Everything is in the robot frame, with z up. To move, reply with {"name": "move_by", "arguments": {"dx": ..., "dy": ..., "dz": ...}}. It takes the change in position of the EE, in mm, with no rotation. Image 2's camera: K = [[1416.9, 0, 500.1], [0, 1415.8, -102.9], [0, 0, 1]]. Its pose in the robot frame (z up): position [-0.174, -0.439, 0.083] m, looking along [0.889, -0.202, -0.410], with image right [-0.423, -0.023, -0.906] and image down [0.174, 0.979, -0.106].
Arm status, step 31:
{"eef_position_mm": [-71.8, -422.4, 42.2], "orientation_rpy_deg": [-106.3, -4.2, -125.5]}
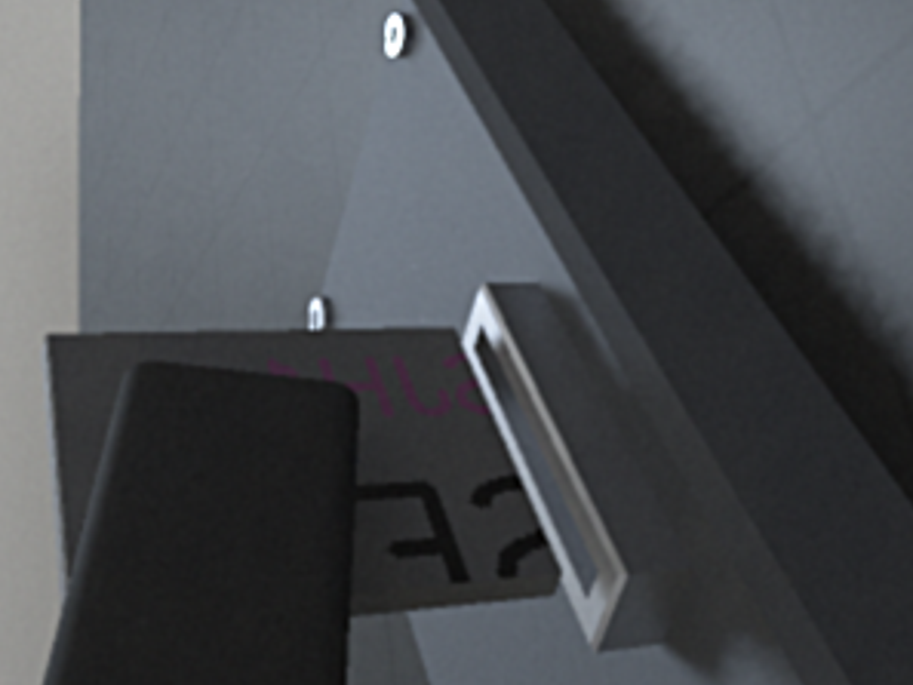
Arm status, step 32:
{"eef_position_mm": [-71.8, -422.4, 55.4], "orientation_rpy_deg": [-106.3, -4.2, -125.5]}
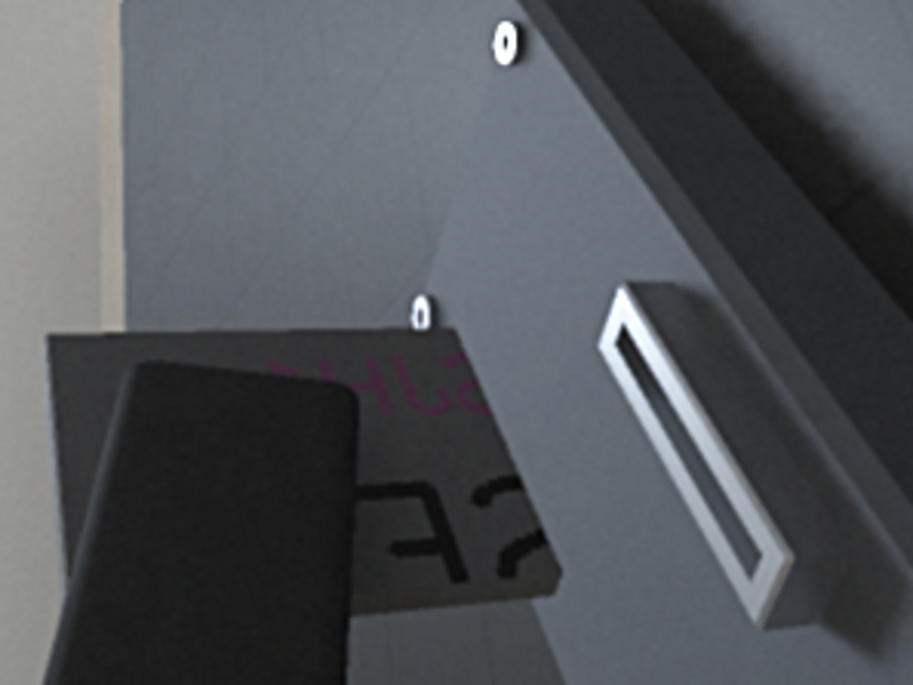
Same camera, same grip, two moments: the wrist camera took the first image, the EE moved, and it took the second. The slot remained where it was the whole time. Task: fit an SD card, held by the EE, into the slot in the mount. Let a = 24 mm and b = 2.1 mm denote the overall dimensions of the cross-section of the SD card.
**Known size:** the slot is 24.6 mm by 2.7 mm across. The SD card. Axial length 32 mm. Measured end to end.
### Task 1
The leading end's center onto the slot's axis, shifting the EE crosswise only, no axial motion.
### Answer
{"name": "move_by", "arguments": {"dx": -0.1, "dy": 0.1, "dz": 0.0}}

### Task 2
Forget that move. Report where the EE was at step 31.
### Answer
[-71.8, -422.4, 42.2]

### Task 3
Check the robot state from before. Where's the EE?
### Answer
[-71.8, -422.4, 55.4]

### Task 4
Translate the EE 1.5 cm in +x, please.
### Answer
{"name": "move_by", "arguments": {"dx": 15.0, "dy": 0.0, "dz": 0.0}}
